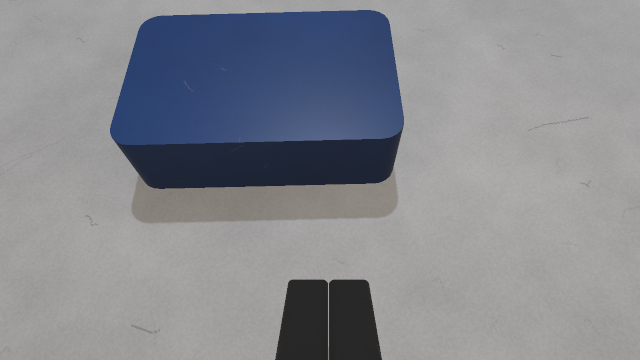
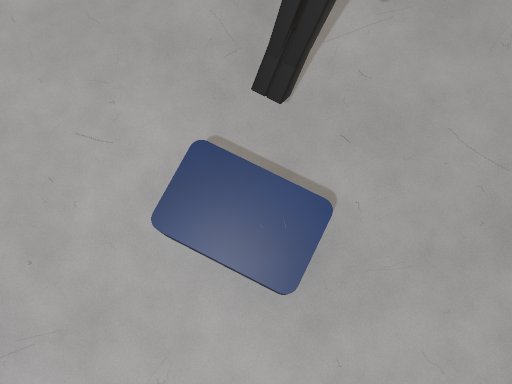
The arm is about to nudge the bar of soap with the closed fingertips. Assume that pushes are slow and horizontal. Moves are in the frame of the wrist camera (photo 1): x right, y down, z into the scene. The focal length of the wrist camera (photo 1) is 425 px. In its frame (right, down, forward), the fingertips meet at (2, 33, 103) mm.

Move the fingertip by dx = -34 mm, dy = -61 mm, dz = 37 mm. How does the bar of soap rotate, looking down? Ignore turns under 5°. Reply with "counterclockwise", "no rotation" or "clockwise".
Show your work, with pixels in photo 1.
The push goes from (328, 316) to (223, 94).
In photo 1, it goes mostly up.
The center of mass is at (265, 97).
The push's line passes left of the center of mass.
Pushing up, left of the center of mass, turns it clockwise.
Answer: clockwise

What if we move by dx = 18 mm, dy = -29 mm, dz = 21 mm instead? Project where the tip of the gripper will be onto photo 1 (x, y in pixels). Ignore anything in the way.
(389, 195)

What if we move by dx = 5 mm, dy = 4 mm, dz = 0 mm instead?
(347, 334)
